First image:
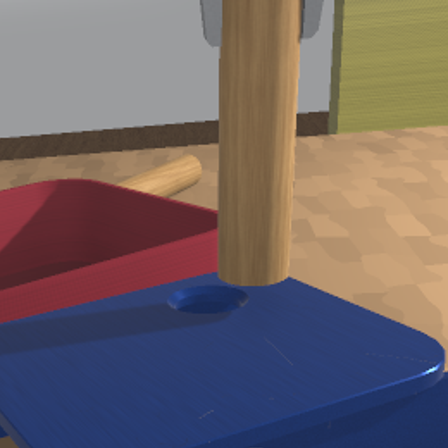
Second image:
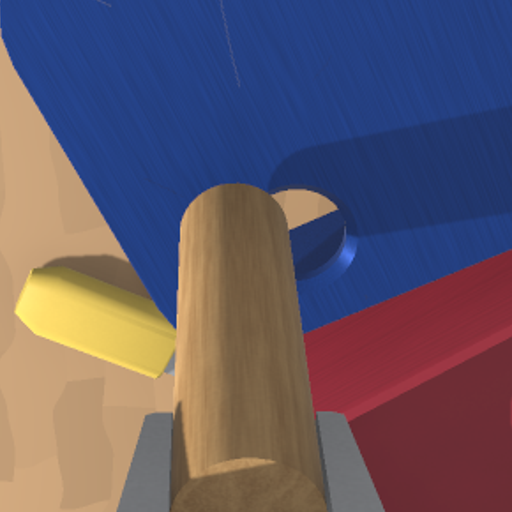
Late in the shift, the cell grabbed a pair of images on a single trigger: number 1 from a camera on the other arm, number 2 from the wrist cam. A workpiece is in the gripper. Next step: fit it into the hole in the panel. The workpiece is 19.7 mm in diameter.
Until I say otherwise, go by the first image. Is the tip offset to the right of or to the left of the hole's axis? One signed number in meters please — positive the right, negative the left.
0.013
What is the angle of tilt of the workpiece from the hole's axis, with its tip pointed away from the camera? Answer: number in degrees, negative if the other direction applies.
2
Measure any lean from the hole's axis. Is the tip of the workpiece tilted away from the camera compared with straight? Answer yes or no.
yes
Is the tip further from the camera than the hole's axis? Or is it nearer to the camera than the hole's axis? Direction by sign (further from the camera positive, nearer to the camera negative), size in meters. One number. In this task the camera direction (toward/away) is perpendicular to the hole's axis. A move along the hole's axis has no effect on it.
-0.005
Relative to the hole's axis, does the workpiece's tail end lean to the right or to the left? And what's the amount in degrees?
Right, 1°
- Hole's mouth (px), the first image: [207, 299]
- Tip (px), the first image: [252, 273]
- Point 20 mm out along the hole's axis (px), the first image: [206, 233]
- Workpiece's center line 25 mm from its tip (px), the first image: [255, 186]
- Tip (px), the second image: [234, 233]
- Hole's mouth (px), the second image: [295, 241]
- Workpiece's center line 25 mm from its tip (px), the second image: [237, 300]
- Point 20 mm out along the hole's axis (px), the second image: [303, 295]
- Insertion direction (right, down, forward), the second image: [0.00, -0.55, 0.83]
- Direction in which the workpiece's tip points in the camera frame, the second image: [0.01, -0.53, 0.85]
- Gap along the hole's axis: 0.009 m
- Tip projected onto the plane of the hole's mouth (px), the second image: [232, 210]
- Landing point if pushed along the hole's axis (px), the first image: [252, 304]
